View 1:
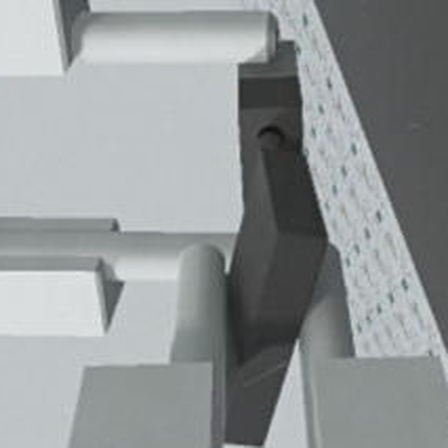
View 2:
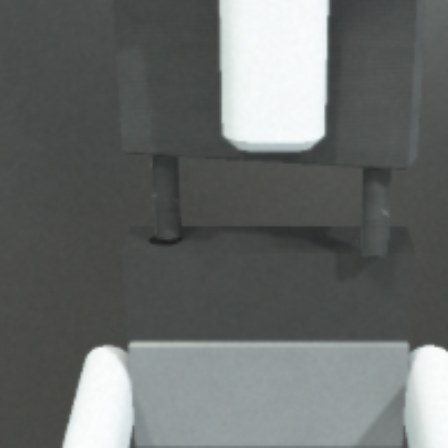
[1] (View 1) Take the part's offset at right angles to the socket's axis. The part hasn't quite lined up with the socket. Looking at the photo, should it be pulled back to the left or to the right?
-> It should be pulled back to the right.
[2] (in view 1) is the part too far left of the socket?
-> yes
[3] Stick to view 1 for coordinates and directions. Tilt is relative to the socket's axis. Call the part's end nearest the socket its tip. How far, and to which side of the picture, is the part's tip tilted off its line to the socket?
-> 4° to the left
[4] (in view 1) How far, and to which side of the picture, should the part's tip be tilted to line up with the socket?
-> 4° to the right
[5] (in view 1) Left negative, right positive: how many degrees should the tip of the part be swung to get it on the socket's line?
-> 4°
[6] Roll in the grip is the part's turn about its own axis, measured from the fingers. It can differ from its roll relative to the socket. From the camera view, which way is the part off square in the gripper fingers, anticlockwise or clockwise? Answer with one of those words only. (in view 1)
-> clockwise
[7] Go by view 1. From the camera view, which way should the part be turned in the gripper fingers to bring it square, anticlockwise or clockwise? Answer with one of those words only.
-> anticlockwise
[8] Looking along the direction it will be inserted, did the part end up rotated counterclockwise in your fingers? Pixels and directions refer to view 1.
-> No
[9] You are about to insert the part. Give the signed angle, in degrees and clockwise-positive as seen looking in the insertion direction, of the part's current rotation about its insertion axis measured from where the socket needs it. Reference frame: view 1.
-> +16°
